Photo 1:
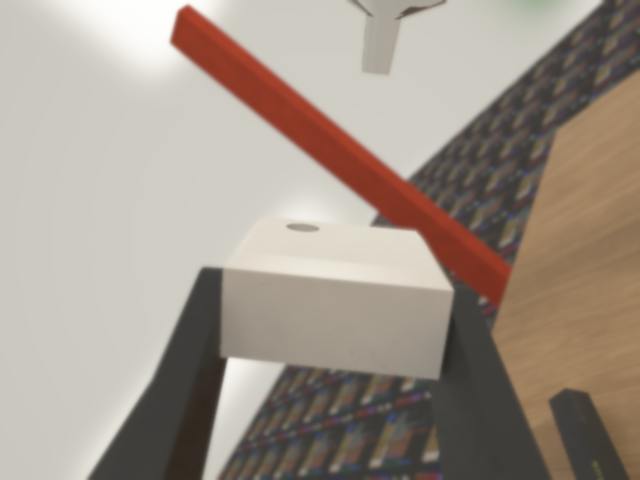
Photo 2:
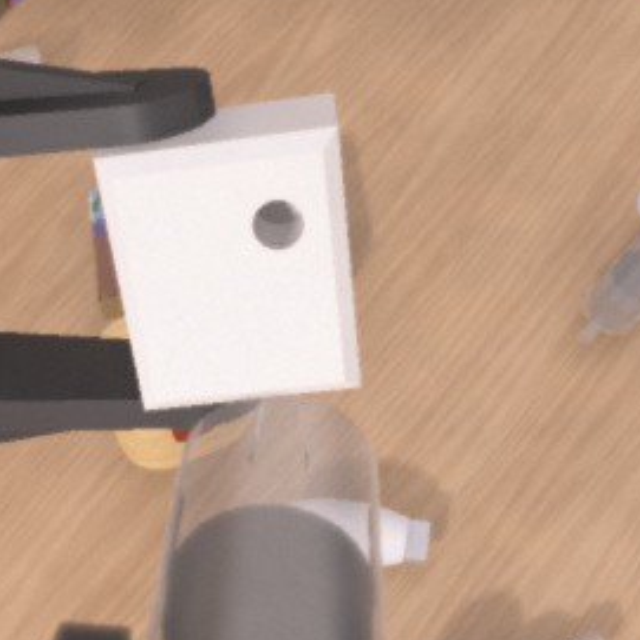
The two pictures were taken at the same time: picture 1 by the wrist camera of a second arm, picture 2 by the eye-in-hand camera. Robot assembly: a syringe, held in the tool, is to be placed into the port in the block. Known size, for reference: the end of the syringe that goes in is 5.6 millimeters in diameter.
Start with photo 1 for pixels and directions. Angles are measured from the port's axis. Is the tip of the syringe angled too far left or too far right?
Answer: Too far left
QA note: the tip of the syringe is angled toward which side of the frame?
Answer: Left
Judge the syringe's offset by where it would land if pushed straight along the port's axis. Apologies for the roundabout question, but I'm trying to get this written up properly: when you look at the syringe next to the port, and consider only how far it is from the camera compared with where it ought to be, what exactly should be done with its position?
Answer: Move it farther from the camera
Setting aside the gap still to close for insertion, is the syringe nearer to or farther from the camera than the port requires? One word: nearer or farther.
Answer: nearer
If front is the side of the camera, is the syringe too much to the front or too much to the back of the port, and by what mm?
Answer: Too much to the front, 0.6 mm.
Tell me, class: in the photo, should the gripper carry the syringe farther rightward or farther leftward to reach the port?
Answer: It should carry it farther leftward.
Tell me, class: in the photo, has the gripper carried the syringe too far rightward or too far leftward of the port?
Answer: It has carried it too far rightward.
